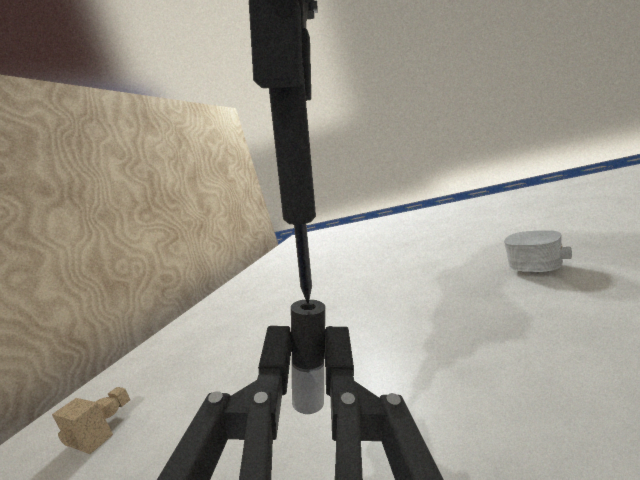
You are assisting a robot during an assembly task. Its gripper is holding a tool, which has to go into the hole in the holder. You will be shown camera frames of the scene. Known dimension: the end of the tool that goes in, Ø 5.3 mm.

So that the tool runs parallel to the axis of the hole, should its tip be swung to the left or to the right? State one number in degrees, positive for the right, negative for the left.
-5
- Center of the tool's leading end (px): (307, 303)
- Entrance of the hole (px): (308, 306)
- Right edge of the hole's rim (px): (314, 306)
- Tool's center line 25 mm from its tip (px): (302, 248)
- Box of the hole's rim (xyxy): [301, 303, 314, 309]
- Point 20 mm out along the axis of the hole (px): (308, 264)
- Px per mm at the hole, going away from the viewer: 1.0
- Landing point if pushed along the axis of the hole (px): (307, 307)
